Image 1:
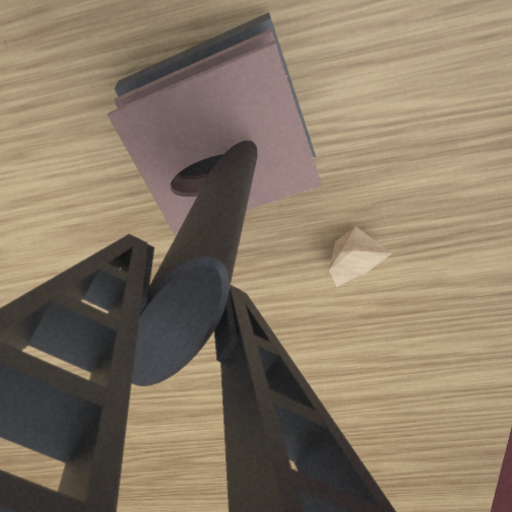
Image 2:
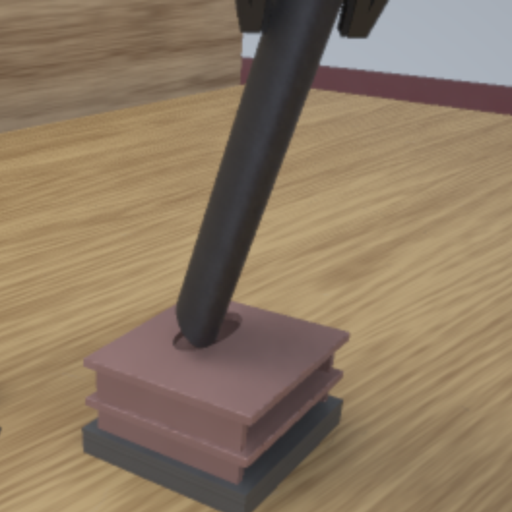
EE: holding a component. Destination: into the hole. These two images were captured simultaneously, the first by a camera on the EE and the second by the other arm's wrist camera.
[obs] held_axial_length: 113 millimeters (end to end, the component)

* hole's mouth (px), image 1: x=210, y=175
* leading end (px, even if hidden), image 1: x=228, y=178
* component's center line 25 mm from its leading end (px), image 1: x=221, y=196
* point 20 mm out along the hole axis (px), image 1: x=209, y=201
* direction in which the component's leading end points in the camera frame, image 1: [0.20, -0.38, 0.90]
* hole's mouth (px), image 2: x=208, y=330
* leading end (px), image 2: x=196, y=319
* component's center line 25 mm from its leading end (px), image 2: x=219, y=253
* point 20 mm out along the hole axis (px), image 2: x=211, y=275
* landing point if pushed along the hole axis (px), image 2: x=195, y=338
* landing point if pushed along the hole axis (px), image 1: x=228, y=169
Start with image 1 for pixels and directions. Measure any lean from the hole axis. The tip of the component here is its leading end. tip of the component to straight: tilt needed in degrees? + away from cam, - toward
-15°
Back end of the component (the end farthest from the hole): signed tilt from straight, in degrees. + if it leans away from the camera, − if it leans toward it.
-15°
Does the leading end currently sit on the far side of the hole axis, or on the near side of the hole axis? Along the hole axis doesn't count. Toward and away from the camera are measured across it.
near side
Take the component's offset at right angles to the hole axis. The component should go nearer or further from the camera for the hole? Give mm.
Further, 2.9 mm.
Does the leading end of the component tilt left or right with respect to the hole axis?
right
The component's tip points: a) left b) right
b
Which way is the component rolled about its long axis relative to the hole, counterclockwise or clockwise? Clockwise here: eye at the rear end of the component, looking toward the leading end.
counterclockwise
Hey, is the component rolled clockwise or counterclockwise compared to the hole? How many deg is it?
counterclockwise, 37°
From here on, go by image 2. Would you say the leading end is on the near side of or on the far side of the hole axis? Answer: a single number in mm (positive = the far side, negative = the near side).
-6.7
